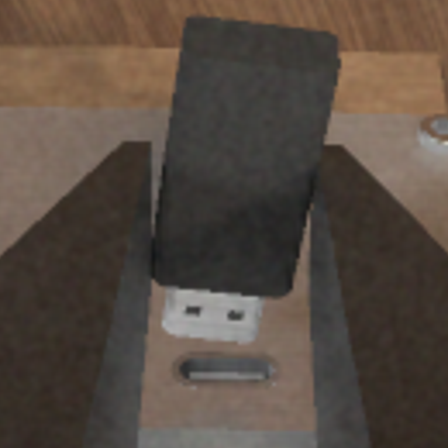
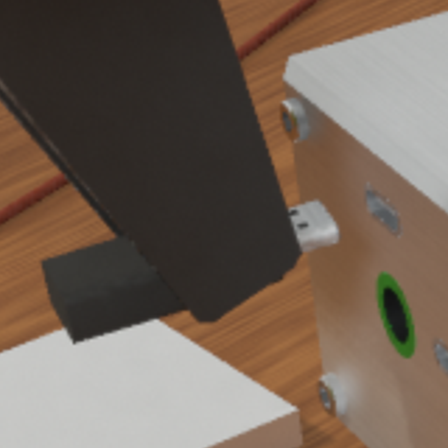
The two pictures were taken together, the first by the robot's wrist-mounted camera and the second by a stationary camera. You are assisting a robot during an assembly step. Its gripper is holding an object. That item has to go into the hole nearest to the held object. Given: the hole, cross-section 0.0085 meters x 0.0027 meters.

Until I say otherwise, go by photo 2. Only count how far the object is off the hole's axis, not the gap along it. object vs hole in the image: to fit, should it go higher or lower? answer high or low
low
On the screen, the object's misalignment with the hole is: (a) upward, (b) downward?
(a) upward
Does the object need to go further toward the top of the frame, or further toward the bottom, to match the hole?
Further toward the bottom
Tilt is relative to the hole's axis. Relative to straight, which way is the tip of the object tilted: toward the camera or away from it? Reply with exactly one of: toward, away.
toward
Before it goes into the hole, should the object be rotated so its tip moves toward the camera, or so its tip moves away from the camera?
It should be rotated so its tip moves away from the camera.
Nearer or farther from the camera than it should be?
nearer
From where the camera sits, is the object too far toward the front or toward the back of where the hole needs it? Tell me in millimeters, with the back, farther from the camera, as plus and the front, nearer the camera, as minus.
-2 mm
